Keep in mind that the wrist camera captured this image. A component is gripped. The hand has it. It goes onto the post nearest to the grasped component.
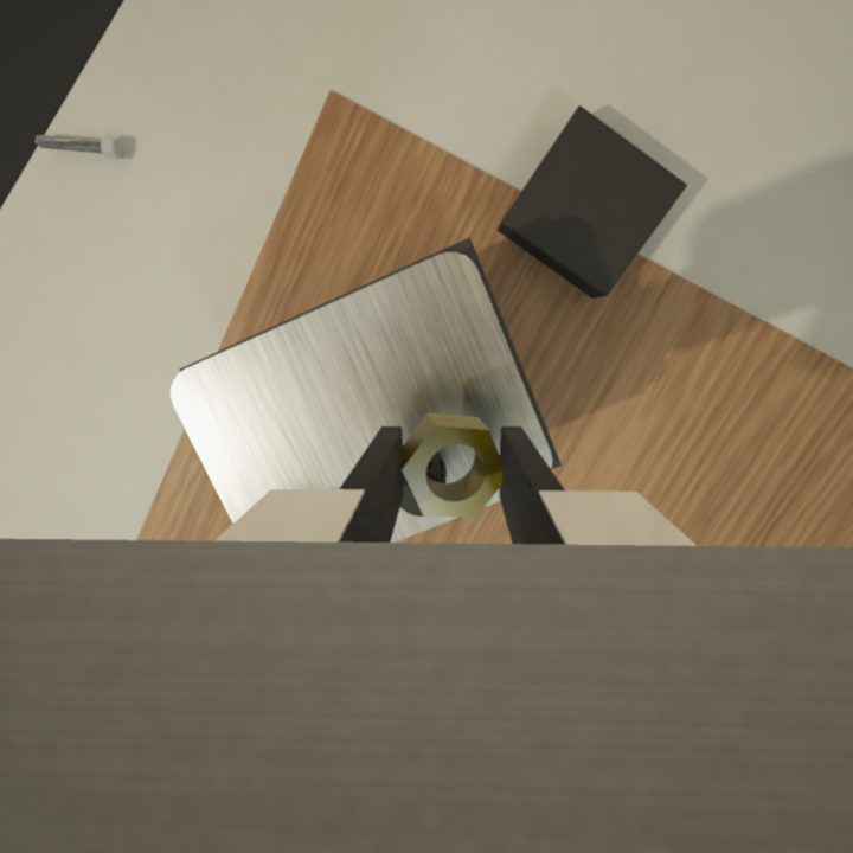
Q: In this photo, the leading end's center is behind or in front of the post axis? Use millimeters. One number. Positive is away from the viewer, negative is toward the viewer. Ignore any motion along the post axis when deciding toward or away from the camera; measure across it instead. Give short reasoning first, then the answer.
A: Leading end at (446, 456), post at (419, 492)
Gap along the axis ≈ 4.5 mm
Pushed straight on, it lands at (446, 453)
Its miss has a component of 42.4 px toward the viewer
Scale that way ≈ 3.19 px/mm
Offset = 42.4 / 3.19 = 13.3 mm
Answer: -13.3
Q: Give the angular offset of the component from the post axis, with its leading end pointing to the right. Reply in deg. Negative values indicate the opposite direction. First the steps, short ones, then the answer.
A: Leading end at (446, 456)
10 mm back along its center line: (453, 468)
If it were straight, that would be at (446, 465)
The difference has a component of 7.3 px to the right
At about 3.62 px/mm, that's 7.3 / 3.62 = 2.0 mm
Its tail end leans asin(2.0 / 10) = 12° that way, so its leading end points to the left
Answer: -12
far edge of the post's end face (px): (417, 515)
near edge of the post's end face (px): (422, 470)
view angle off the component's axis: 22 degrees
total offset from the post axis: 14.9 mm
